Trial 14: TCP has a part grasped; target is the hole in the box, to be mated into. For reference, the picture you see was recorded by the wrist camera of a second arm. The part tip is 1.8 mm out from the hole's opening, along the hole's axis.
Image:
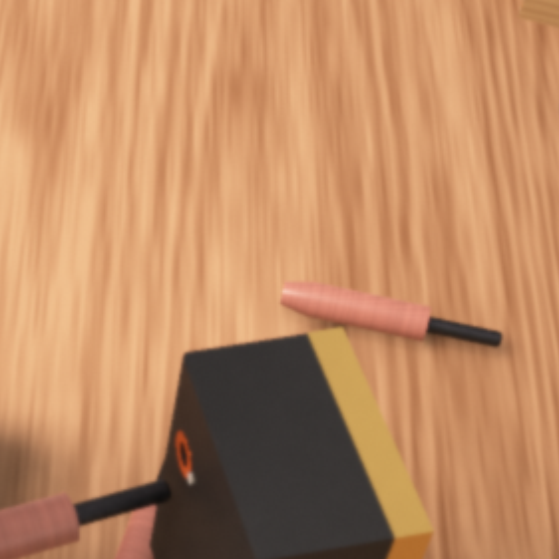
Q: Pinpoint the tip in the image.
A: (167, 489)

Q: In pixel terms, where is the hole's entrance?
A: (183, 454)

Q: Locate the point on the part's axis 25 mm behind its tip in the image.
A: (32, 527)

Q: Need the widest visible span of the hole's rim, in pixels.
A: 26 px

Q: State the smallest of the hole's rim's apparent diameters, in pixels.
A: 6 px

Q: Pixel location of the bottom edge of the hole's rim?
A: (185, 467)

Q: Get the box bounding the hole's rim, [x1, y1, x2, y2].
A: [179, 441, 187, 467]

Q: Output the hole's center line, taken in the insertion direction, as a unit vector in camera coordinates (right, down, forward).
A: [0.98, -0.15, 0.13]

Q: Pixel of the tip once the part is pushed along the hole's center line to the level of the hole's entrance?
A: (177, 487)

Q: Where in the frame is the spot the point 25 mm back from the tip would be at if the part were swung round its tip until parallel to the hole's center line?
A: (27, 512)

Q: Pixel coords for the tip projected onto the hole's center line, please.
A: (173, 456)

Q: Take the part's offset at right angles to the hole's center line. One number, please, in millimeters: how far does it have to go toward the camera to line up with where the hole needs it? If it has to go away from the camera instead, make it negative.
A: +8 mm

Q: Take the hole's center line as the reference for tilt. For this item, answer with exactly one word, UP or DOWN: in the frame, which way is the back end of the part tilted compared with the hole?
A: DOWN

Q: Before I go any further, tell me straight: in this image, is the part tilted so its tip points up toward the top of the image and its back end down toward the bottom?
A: Yes
